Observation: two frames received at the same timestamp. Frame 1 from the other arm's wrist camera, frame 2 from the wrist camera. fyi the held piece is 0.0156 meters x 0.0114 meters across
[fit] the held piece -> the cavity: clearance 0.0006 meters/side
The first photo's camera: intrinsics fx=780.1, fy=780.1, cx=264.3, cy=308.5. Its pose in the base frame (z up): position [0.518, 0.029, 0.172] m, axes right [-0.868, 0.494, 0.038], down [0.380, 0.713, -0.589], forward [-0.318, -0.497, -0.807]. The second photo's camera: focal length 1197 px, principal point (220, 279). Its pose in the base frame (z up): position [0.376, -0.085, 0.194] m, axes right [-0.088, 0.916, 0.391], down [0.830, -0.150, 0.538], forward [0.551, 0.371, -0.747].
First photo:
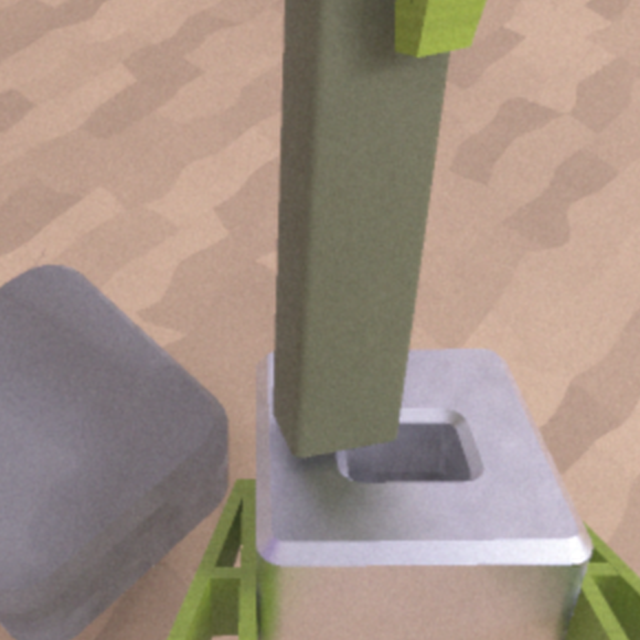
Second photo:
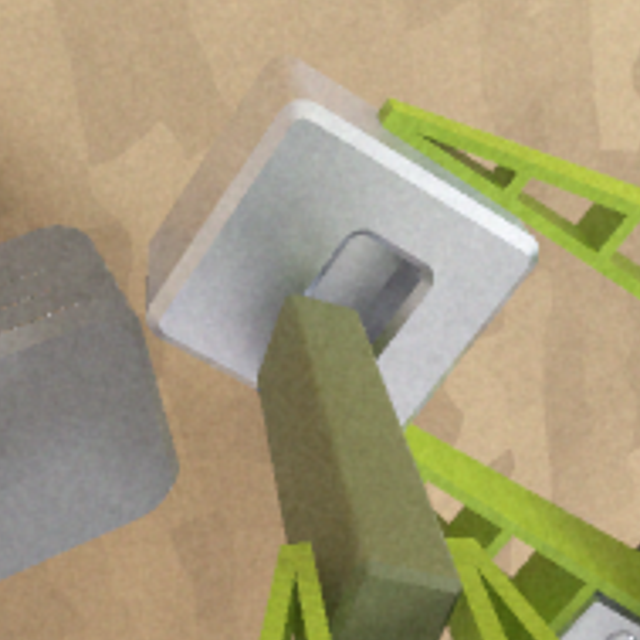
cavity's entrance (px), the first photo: (405, 443)
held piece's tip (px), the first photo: (333, 428)
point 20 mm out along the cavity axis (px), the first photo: (419, 323)
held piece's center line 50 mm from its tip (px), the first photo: (362, 78)
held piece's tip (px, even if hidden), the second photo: (306, 345)
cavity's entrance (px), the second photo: (360, 301)
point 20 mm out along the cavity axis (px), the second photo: (384, 368)
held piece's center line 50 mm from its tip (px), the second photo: (363, 552)
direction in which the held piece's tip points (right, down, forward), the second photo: [-0.06, -0.40, 0.91]
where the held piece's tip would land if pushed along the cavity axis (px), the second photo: (305, 344)
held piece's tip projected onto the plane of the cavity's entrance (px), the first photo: (333, 430)
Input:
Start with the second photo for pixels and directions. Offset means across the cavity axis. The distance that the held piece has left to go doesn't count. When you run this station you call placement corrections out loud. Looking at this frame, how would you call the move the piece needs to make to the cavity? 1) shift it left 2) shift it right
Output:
2
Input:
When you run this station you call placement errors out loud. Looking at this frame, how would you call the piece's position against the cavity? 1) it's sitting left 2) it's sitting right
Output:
1
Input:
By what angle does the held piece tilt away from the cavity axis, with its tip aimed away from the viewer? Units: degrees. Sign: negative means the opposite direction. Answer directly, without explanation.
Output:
+0.9
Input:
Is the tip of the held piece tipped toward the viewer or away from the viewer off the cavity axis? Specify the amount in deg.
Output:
away, 0.9°
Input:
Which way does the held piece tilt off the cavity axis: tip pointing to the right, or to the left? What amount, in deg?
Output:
left, 0.9°
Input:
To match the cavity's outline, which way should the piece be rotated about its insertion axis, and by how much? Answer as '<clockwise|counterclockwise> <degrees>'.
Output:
clockwise 15.5
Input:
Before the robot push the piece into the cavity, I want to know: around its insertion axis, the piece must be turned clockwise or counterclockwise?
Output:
Clockwise
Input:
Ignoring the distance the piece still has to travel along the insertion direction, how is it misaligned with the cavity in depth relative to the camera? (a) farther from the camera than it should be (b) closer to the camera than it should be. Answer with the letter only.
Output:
a
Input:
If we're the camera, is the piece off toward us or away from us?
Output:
away from us
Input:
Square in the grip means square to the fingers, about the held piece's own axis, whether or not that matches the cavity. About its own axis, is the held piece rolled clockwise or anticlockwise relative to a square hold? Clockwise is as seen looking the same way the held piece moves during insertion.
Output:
clockwise
